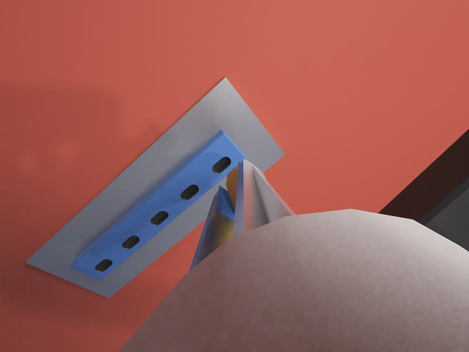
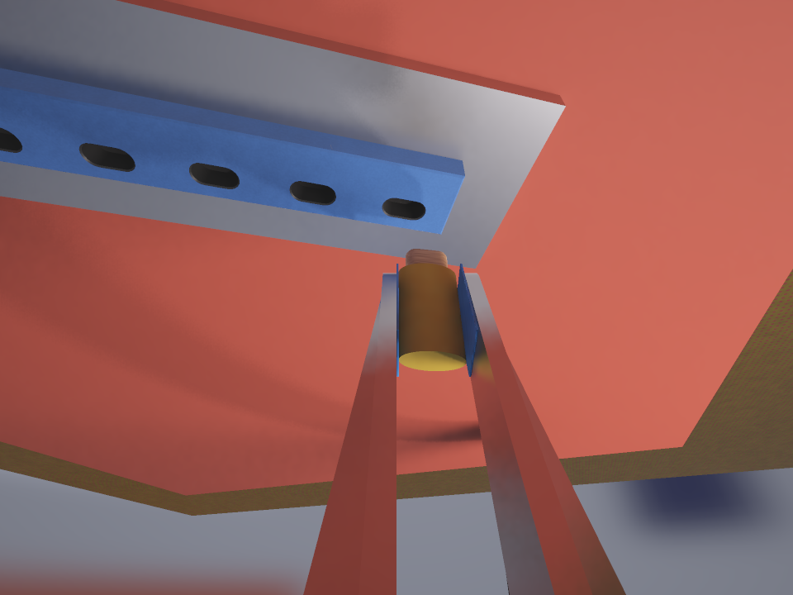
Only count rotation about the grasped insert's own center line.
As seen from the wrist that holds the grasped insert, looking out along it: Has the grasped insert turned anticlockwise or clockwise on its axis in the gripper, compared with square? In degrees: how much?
Clockwise, 8.5°
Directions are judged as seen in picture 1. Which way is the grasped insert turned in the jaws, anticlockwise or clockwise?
Clockwise
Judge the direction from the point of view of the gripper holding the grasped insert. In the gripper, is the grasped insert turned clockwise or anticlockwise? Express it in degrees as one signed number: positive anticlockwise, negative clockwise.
-8.5
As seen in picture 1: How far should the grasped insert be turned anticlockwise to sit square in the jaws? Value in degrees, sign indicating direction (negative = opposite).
8.5
